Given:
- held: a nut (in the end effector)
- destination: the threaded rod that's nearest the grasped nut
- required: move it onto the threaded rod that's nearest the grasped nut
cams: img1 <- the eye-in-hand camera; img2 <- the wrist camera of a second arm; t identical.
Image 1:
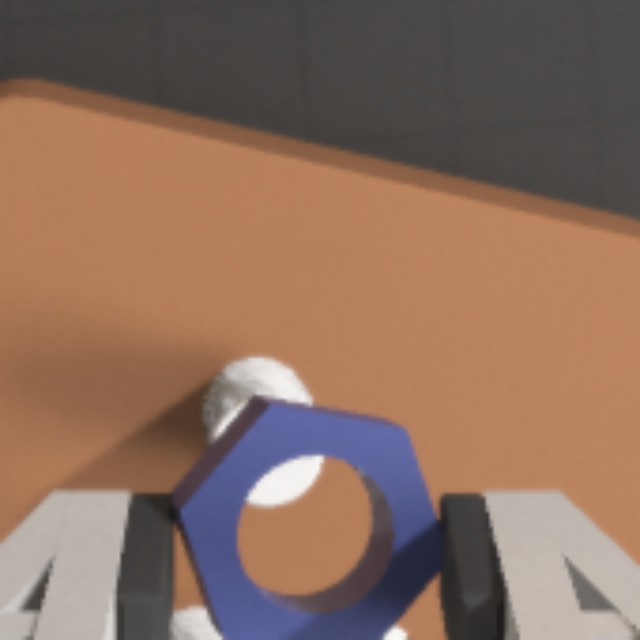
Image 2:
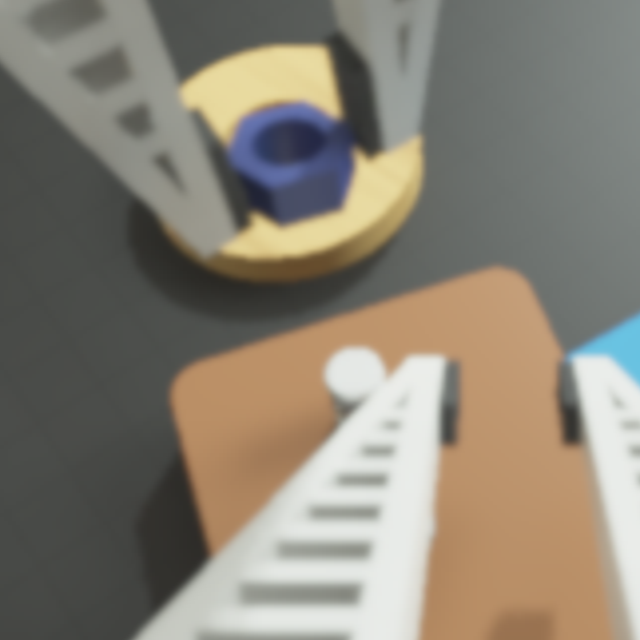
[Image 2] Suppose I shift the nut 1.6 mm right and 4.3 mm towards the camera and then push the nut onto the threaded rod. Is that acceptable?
No. Tilt the nut's tail end 3° left and 9° towards the camera, pivoting on its leading end. Then make that move, and slide it straight on.
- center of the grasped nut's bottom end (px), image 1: (296, 519)
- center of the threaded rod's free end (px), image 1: (266, 452)
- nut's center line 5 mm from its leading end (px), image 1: (310, 531)
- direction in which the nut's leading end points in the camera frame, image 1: [-0.14, -0.06, 0.99]
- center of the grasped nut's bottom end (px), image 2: (296, 187)
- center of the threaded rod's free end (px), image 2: (353, 372)
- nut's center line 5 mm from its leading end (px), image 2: (290, 154)
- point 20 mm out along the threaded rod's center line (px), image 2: (335, 291)
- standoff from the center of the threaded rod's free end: 36.0 mm
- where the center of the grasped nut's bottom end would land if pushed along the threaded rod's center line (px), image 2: (336, 349)
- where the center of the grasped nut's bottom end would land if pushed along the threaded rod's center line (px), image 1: (265, 386)
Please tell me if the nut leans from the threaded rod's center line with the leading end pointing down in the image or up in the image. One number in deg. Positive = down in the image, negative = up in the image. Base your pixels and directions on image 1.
7
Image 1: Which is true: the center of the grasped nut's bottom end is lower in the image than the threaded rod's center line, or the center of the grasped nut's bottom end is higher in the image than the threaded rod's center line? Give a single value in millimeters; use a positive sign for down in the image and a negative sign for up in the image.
-4.6
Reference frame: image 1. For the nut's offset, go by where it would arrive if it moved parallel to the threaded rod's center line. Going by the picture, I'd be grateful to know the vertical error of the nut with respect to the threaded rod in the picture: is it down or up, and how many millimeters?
Up, 4.6 mm
